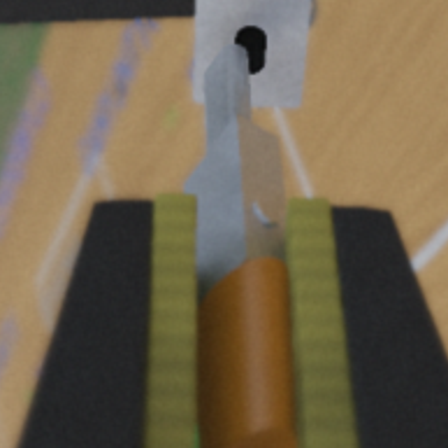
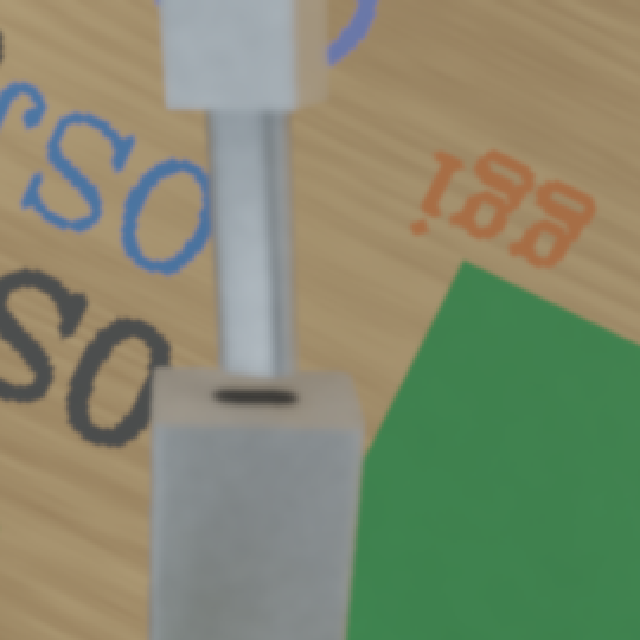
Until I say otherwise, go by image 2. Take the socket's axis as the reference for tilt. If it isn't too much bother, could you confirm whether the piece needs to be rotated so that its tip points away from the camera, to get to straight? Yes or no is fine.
Yes
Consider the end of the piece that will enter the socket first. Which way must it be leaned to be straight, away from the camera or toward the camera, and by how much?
Away from the camera, 3°
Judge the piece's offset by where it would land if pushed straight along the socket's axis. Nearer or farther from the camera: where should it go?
farther
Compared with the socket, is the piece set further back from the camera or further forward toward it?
Further forward
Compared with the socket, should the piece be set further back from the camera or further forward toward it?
Further back
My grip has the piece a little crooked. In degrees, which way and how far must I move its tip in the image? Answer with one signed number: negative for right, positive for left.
5°
